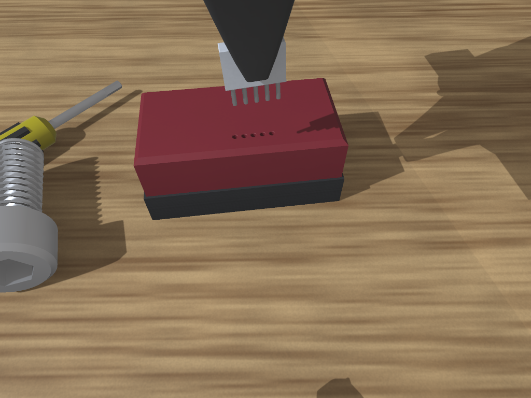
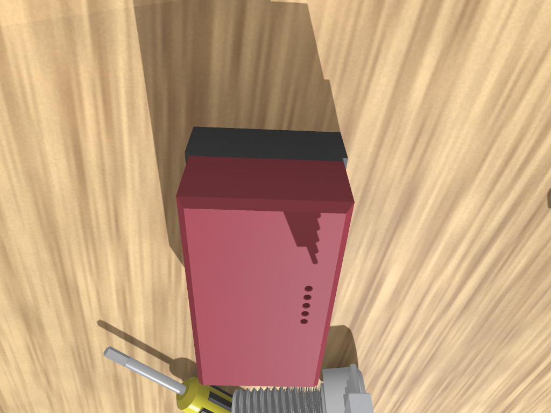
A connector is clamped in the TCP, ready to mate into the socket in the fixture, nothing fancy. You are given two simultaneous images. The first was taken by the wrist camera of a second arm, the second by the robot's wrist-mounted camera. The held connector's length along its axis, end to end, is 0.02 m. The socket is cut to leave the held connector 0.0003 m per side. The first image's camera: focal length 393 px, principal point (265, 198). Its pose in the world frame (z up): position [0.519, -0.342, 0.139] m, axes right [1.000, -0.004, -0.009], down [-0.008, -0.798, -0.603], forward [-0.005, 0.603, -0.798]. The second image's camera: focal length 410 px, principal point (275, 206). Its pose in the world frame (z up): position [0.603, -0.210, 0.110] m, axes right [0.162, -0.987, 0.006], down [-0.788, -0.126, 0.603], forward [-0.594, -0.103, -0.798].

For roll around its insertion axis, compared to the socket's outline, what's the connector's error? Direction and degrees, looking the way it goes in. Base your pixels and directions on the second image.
Counterclockwise 3°
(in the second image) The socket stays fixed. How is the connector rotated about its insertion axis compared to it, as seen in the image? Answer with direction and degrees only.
counterclockwise 3 degrees
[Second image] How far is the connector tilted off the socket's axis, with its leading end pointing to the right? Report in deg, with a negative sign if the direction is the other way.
1
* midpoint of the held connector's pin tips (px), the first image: (256, 101)
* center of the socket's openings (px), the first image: (253, 134)
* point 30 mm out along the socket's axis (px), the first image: (250, 65)
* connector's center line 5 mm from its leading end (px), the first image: (255, 88)
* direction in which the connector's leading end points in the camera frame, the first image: [0.06, 0.60, 0.80]
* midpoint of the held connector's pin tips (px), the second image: (349, 380)
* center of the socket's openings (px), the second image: (306, 305)
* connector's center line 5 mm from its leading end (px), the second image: (352, 402)
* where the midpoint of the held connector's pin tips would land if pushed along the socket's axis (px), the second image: (337, 304)
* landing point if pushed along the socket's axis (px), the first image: (258, 151)
